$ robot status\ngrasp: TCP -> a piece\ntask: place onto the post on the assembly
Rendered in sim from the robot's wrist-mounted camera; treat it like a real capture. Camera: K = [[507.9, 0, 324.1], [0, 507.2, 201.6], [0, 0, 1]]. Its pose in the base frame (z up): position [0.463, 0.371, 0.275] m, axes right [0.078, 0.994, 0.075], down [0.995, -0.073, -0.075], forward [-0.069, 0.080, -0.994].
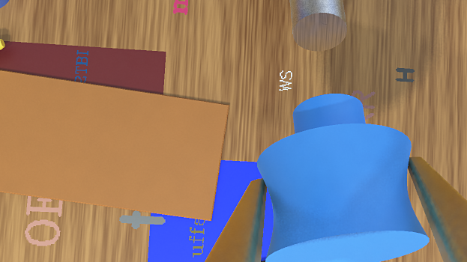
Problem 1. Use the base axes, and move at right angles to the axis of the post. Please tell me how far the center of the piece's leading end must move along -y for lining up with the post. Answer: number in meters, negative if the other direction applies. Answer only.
+0.0002
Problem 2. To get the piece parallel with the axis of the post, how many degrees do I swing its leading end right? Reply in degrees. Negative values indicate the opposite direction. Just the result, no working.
+1
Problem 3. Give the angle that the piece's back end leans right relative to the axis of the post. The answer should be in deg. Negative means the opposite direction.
+1
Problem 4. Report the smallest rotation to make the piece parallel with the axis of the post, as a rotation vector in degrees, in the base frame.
[1, -6, -1]
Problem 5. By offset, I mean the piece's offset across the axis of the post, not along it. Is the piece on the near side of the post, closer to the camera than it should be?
No
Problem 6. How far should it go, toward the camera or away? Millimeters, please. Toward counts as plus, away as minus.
+7.3 mm
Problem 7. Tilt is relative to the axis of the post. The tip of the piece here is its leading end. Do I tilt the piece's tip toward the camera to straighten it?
No.
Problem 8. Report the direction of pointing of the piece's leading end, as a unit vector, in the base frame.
[-0.97, -0.03, -0.24]
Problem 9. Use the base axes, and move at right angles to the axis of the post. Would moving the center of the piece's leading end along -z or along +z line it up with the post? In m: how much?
+z, 0.0069 m
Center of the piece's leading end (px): (327, 111)
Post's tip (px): (320, 32)
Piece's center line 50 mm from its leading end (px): (345, 240)
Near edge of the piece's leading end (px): (325, 93)
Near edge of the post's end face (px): (317, 13)
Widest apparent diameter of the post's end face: 54 px
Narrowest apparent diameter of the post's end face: 38 px
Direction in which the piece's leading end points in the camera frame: [-0.12, -0.95, 0.30]
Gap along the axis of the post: 0.0309 m
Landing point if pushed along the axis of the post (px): (319, 45)
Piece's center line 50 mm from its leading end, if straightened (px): (342, 237)
